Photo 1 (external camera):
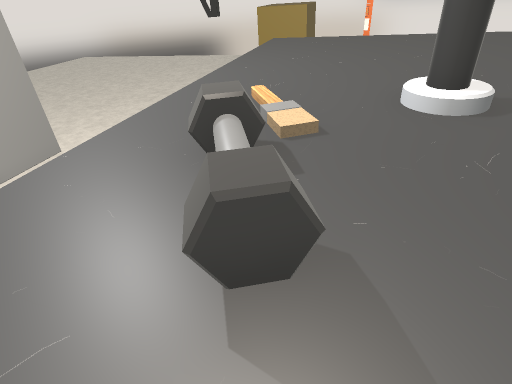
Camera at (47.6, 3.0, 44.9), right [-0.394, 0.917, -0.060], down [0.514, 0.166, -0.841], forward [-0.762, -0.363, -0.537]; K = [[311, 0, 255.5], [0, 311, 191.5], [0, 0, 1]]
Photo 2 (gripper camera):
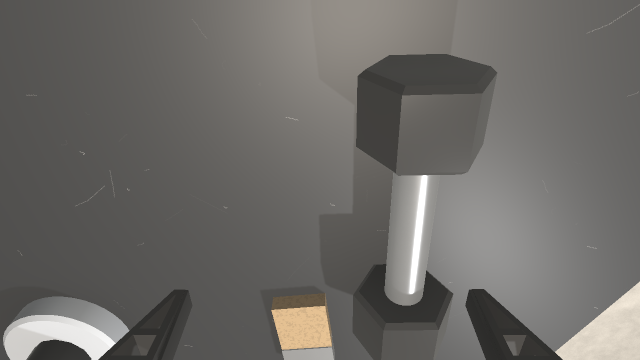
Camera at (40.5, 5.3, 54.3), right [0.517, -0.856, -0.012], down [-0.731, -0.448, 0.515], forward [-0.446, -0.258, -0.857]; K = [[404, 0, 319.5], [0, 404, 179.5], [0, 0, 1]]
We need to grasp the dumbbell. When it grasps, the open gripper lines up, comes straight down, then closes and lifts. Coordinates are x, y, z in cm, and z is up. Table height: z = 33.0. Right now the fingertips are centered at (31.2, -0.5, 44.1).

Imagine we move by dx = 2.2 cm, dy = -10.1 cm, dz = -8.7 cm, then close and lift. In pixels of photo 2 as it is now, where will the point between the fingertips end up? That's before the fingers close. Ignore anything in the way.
(495, 224)

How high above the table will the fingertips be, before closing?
2.4 cm

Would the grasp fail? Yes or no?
Yes
